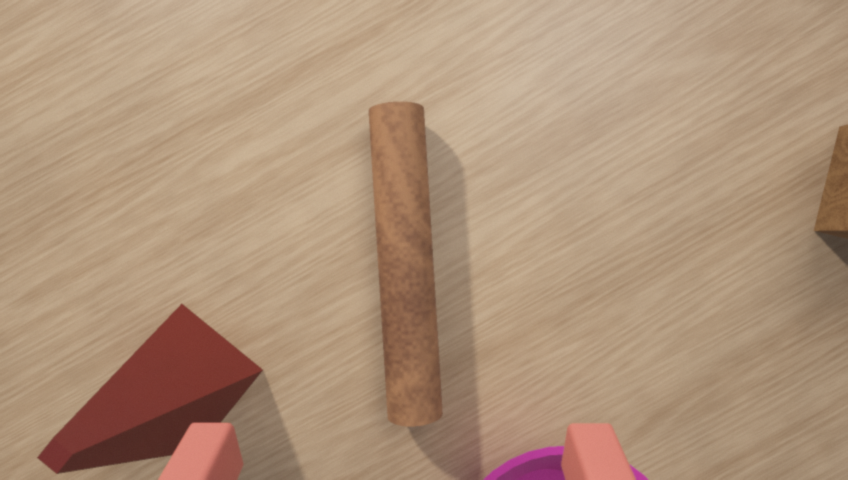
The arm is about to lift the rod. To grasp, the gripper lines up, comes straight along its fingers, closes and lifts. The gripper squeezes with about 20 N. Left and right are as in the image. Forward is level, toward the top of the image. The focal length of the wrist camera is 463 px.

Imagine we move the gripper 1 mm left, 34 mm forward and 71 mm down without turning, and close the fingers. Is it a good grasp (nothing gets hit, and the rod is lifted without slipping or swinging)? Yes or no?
Yes
